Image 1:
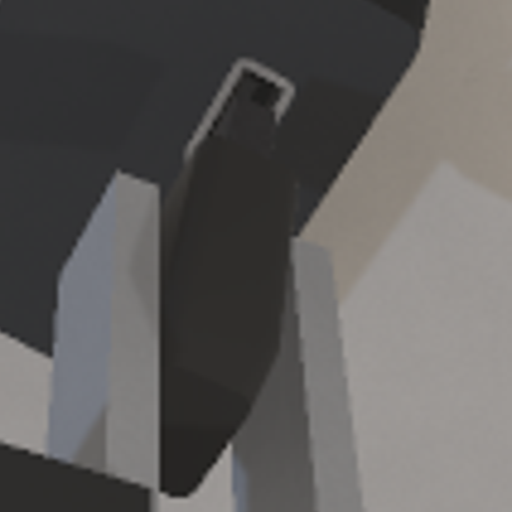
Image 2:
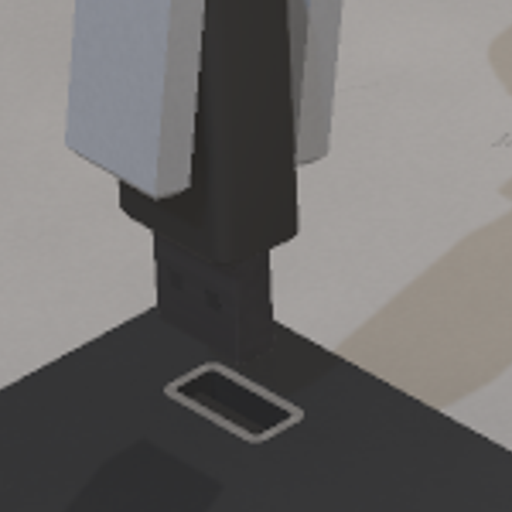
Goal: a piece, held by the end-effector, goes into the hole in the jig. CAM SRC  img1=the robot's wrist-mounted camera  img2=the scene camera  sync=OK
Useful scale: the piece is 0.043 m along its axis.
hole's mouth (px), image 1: (238, 123)
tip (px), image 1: (230, 148)
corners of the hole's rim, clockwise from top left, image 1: (244, 66), (285, 89), (232, 177), (193, 156)
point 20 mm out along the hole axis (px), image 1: (198, 221)
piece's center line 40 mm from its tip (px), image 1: (181, 409)
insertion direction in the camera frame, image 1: [0.21, -0.53, 0.82]
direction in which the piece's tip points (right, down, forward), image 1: [0.11, -0.58, 0.81]
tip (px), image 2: (216, 335)
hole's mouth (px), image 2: (233, 402)
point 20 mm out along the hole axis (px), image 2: (205, 226)
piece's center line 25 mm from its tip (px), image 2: (202, 99)
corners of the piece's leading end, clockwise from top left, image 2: (156, 320), (194, 304), (276, 350), (238, 366)
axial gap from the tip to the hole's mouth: 7.2 mm
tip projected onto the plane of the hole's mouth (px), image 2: (226, 397)
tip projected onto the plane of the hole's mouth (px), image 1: (243, 115)

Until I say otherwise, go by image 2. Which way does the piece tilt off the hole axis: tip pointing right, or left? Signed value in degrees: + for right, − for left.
-4.9

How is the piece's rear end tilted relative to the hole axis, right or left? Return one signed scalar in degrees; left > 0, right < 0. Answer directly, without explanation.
-4.9

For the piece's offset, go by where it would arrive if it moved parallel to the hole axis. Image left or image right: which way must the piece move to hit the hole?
Image right

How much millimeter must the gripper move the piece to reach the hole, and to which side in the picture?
0.6 mm to the right

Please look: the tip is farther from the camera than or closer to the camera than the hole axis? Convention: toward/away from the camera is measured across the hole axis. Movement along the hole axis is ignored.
farther

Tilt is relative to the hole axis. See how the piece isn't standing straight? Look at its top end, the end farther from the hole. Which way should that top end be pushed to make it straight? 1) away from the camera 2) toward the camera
2

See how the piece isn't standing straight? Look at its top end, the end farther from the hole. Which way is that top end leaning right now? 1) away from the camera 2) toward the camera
1
